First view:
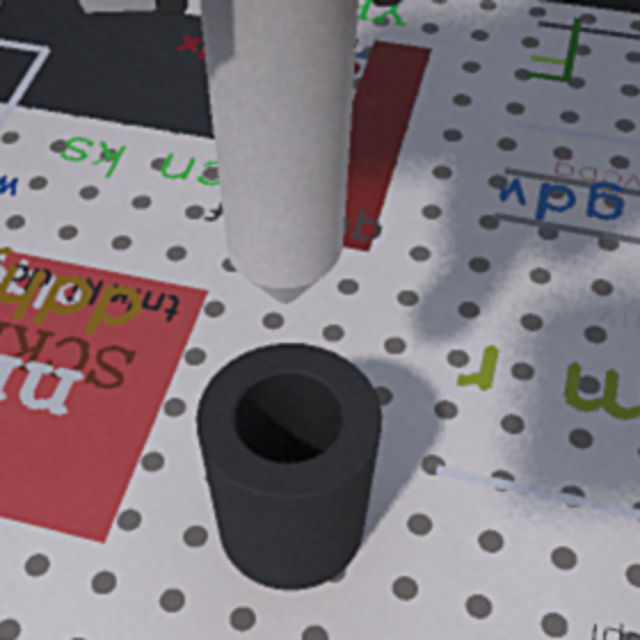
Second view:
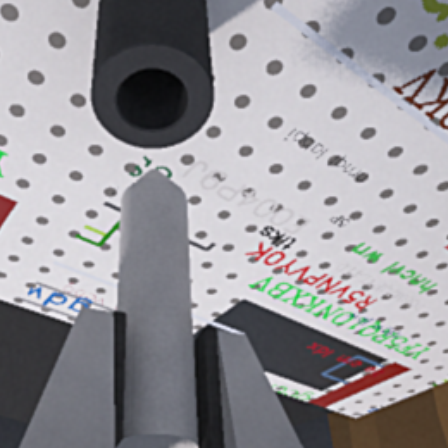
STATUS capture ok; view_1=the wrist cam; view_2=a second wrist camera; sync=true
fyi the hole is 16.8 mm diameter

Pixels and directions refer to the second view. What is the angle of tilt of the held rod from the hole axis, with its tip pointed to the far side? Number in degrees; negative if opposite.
0
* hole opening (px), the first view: (288, 415)
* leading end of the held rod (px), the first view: (285, 294)
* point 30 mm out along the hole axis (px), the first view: (285, 270)
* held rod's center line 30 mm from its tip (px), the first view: (280, 56)
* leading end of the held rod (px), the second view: (154, 174)
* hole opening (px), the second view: (152, 101)
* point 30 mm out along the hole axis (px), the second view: (152, 195)
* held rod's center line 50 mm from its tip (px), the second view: (154, 391)
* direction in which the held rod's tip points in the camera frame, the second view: [0.00, -0.85, 0.53]
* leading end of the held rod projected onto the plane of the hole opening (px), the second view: (153, 97)
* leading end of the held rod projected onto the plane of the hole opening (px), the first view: (288, 409)
